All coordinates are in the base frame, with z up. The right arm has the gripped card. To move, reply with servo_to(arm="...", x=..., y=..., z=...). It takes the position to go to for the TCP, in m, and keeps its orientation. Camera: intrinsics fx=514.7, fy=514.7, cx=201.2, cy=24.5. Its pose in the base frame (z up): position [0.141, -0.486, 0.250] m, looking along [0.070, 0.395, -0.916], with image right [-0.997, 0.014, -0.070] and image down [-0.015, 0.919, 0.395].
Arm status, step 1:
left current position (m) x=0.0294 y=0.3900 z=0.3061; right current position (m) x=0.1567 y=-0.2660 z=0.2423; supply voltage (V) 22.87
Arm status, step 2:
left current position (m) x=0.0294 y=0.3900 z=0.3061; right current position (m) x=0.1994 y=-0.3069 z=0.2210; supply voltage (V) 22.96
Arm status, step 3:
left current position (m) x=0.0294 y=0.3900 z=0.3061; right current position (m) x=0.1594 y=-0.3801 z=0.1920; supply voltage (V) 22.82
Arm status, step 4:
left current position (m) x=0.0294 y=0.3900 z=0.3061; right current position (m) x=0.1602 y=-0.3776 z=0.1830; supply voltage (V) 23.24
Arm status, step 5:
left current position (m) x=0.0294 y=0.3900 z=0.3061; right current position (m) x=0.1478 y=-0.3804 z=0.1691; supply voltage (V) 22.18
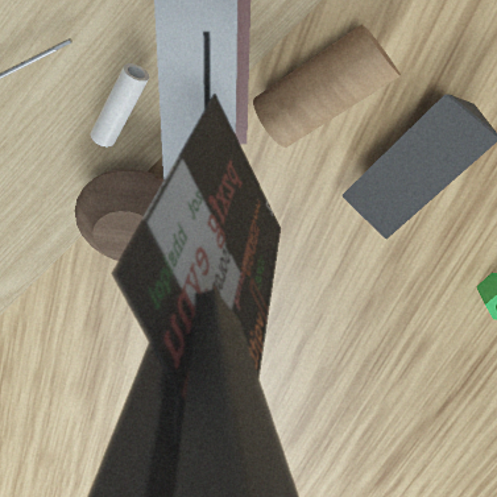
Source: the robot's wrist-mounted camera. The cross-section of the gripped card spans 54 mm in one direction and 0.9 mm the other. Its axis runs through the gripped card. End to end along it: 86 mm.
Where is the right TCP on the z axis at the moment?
0.1691 m

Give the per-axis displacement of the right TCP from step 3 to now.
x=-0.0116 y=-0.0003 z=-0.0229
